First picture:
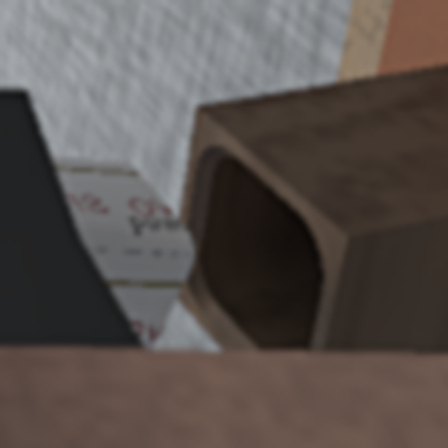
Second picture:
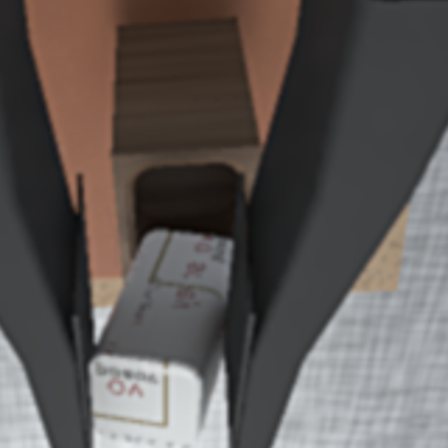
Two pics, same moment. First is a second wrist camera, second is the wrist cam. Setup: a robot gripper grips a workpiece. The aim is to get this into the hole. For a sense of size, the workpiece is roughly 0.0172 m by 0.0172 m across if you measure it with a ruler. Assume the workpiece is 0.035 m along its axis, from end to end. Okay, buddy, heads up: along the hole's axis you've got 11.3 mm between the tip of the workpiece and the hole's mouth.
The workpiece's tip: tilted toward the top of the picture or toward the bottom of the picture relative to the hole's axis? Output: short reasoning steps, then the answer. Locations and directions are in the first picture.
Tip at [131, 258]
10 mm back along its center line: [53, 255]
If it were straight, that would be at [48, 275]
The difference has a component of 17.7 px toward the top of the picture
At about 9.82 px/mm, that's 17.7 / 9.82 = 1.8 mm
Its rear end leans asin(1.8 / 10) = 10° that way, so its tip points toward the bottom of the picture
Answer: down
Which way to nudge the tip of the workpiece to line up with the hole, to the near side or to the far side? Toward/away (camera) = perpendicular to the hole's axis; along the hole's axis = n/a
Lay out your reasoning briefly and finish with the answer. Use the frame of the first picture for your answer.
The first picture: tip at [131, 258], hole at [247, 266]
The second picture: tip at [191, 277], hole at [188, 219]
Let g be the gap along the axis, d the offset away from the first picture's camera, and s the offset downward in the first picture
s ≈ -3.1 mm
In the first picture it looks 11.4 mm out along the axis: 0.85 g + 0.53 d + 0.01 s = 11.4
In the second picture it looks -0.2 mm across the axis (right is positive): 0.65 d + 0.76 s = -0.2
Solving: g = 11.4 mm, d = 3.3 mm
Answer: near side
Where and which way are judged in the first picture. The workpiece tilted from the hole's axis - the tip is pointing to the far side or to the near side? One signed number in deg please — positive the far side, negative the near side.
10
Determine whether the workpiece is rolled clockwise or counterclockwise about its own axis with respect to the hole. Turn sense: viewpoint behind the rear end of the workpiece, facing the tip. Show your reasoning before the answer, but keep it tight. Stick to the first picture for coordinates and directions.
Across its tip, its midline runs from [105, 317] to [158, 196]
Matched to the hole, that would run from [107, 320] to [156, 194]
So it's rolled about 3° clockwise
Answer: clockwise
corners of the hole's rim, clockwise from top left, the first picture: [207, 142], [321, 244], [289, 398], [185, 284]
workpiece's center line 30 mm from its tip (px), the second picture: [150, 385]
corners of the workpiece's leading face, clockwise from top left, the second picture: [145, 229], [240, 241], [235, 322], [146, 310]
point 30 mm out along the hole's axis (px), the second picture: [195, 317]
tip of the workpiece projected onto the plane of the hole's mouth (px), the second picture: [189, 243]
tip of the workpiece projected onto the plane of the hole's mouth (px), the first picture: [222, 240]
